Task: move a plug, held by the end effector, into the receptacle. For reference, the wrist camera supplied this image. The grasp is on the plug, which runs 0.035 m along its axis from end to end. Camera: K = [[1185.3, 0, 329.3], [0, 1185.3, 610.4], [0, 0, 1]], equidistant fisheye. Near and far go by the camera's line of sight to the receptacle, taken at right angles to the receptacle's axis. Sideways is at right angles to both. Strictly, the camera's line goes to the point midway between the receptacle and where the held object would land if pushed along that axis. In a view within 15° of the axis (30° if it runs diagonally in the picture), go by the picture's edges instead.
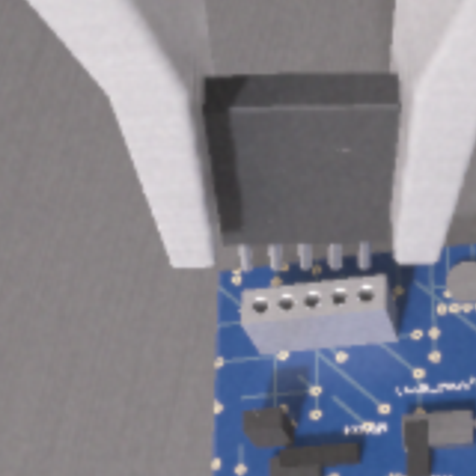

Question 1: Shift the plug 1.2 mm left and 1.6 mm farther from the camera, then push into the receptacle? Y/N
No. Tilt the plug's top 12° left and 5° farther from the camera, pivoting on its lower end. Then make that move, and push it straight in.

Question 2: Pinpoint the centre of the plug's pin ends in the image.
[305, 265]

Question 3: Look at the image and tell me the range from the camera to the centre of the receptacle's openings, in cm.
15.4 cm

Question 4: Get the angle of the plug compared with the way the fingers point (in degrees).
0°

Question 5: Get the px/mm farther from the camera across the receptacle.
6.7

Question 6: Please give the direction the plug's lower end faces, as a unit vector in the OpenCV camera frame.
[-0.01, 0.21, 0.98]

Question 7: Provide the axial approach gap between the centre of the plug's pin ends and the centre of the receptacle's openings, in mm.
10.8 mm

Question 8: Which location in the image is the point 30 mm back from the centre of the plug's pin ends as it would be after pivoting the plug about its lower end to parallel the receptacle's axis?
[233, 124]

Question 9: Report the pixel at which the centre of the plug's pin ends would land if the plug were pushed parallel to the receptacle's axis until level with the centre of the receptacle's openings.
[325, 304]
